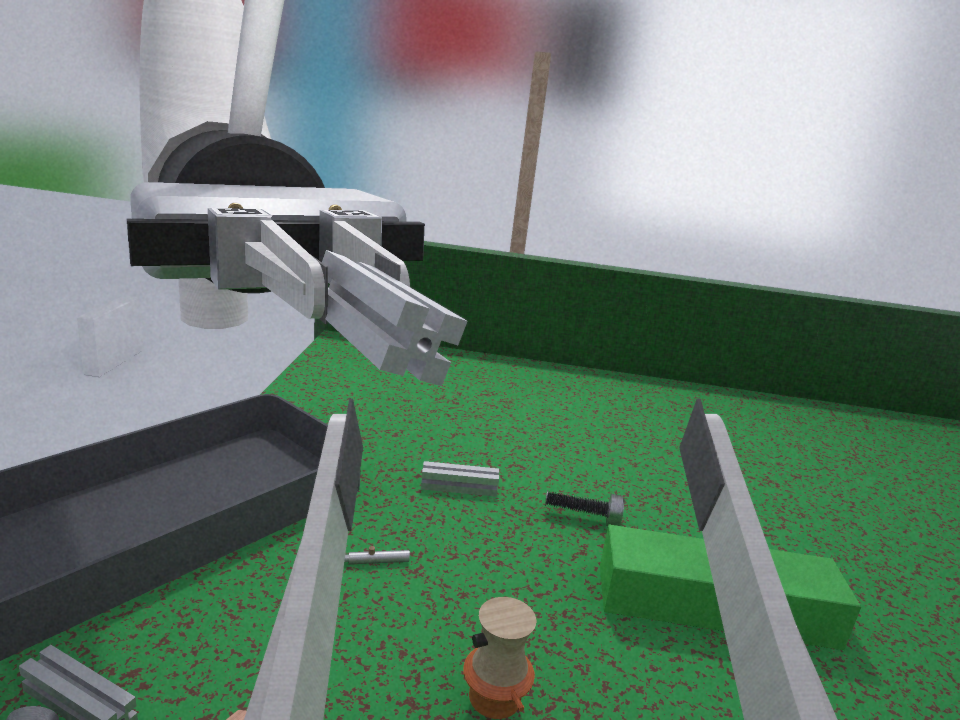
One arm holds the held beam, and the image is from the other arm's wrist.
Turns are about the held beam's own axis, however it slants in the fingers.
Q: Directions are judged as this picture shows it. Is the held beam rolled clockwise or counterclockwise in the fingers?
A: clockwise
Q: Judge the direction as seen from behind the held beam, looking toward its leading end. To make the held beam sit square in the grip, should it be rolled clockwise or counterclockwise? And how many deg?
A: clockwise, 20 degrees
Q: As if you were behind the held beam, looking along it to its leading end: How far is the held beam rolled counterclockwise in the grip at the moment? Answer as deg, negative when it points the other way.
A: +20
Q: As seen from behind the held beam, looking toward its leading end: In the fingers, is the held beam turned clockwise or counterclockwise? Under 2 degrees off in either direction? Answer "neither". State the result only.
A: counterclockwise
